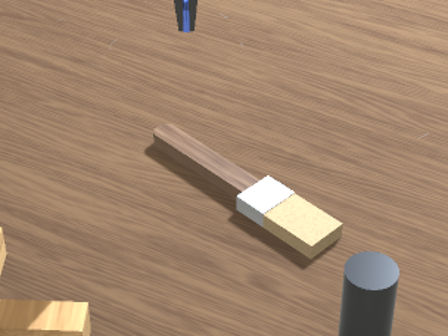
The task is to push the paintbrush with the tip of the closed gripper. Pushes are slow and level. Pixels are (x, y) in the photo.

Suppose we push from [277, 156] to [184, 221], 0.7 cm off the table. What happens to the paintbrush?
It slides, and turns counterclockwise by about 50° (seen from above).
